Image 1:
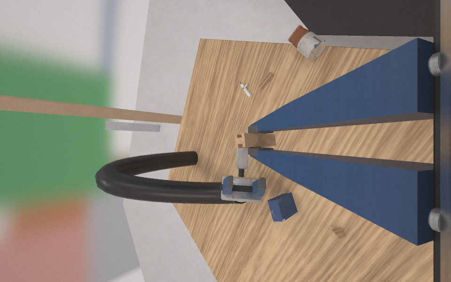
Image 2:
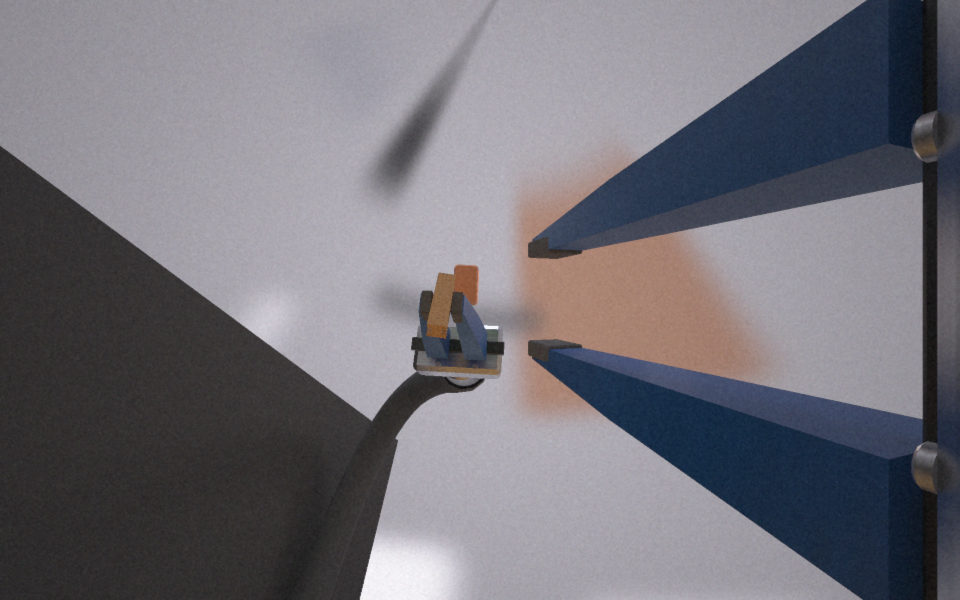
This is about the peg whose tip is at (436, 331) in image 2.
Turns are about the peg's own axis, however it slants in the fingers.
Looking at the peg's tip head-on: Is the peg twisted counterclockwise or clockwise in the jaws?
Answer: Clockwise
